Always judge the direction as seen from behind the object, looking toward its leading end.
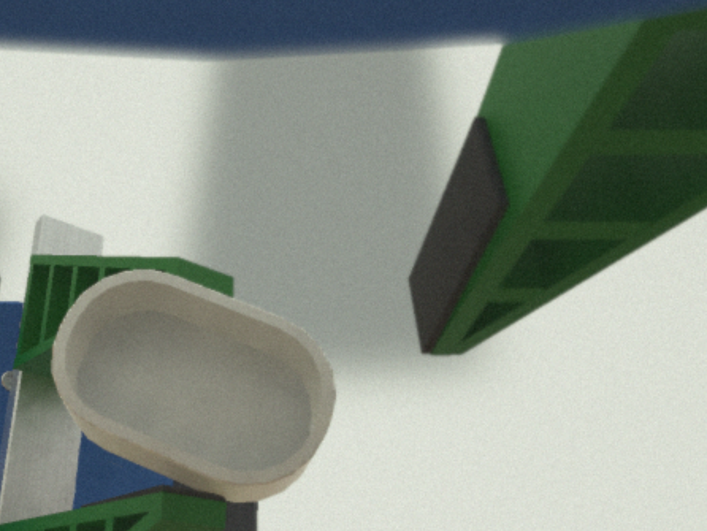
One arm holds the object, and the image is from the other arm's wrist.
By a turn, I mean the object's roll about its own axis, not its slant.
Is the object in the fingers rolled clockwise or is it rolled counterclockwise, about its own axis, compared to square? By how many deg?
counterclockwise, 21°

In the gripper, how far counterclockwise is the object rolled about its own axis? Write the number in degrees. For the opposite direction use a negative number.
+21
